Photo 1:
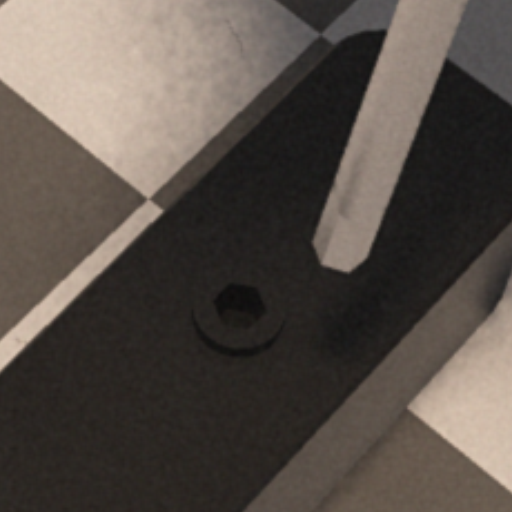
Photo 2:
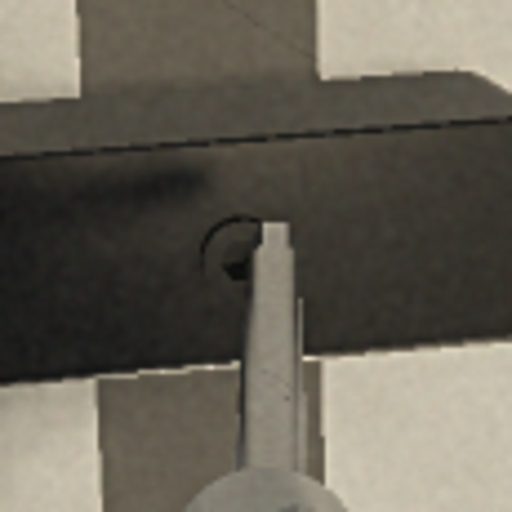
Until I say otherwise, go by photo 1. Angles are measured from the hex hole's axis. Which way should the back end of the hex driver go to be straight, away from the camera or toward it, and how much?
Toward the camera, 10.3 degrees.
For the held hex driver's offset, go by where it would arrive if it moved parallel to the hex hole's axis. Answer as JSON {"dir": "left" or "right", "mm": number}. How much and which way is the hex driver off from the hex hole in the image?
{"dir": "right", "mm": 10.8}
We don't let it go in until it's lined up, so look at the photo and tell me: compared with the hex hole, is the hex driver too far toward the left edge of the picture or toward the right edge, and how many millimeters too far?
Toward the right edge, 10.8 mm
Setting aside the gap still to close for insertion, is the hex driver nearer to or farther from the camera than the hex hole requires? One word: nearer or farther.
nearer
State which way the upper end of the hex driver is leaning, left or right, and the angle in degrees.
Right, 5.9 degrees
